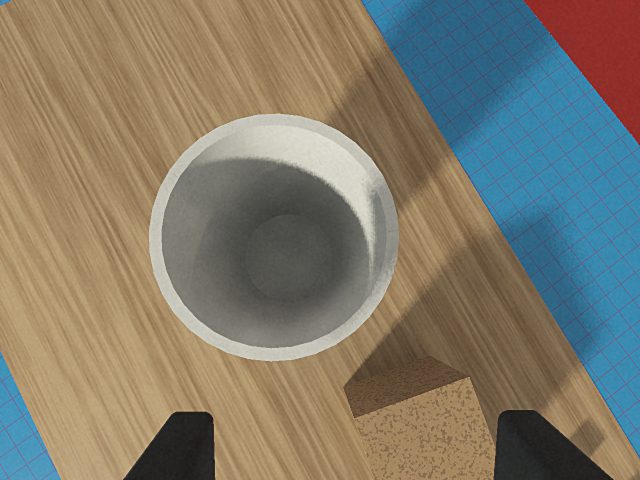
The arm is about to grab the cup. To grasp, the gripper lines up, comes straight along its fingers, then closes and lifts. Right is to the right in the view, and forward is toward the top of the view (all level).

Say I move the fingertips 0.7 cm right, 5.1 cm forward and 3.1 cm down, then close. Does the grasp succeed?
Yes.
